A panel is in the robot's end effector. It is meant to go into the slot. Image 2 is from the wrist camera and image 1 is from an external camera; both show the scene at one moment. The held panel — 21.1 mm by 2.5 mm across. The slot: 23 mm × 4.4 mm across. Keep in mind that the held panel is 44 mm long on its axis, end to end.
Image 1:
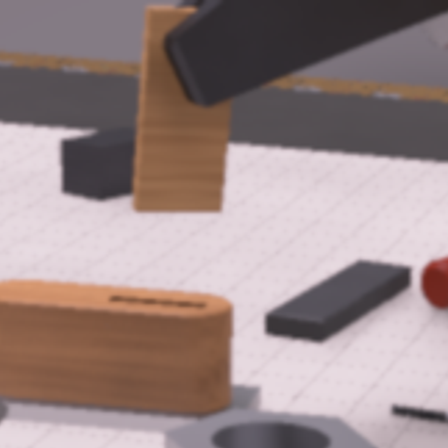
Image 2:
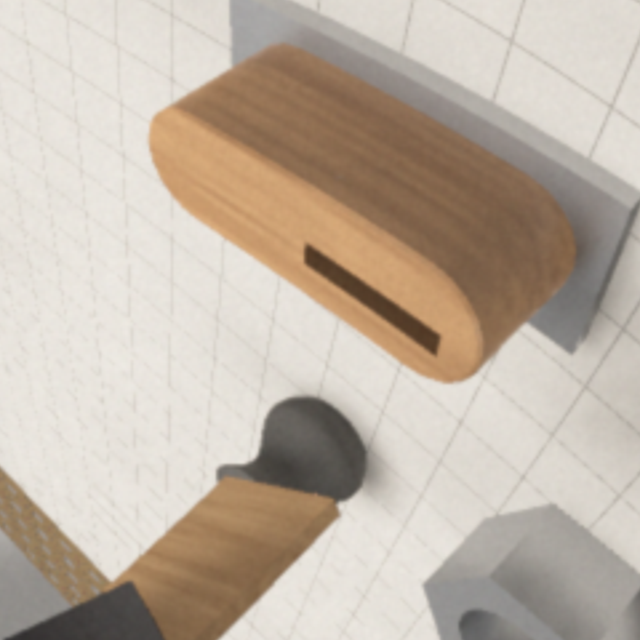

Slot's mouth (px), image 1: (157,302)
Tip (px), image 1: (177,211)
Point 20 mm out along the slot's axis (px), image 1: (158,217)
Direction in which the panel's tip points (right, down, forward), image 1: [-0.10, 0.92, 0.38]
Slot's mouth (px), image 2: (369,297)
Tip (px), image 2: (281,493)
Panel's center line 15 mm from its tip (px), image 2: (201,570)
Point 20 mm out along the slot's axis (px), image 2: (266,384)
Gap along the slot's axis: 2.45 cm
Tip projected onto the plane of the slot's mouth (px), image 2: (400,383)
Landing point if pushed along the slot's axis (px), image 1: (176,317)
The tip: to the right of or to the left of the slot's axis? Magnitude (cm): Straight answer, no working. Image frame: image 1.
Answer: 0.44 cm right
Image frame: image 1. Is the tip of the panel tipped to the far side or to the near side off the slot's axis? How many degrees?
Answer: 1° to the near side
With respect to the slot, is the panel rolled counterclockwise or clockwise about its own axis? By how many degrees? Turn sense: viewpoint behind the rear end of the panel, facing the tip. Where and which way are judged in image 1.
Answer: 37° counterclockwise
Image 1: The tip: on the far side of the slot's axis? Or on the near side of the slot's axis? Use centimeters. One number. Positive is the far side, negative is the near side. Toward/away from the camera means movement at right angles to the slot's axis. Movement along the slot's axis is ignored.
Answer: -1.32
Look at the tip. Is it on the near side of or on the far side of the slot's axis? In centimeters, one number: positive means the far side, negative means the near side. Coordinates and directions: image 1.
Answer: -1.32
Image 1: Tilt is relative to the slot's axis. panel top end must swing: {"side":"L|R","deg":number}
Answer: {"side":"L","deg":4}
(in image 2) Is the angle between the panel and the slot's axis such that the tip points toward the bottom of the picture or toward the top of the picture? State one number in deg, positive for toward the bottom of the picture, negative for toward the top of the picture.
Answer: -2
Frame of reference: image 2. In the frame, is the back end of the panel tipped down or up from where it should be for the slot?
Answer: down
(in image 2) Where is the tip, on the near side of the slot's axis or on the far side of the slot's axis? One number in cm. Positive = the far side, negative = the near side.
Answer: +0.81
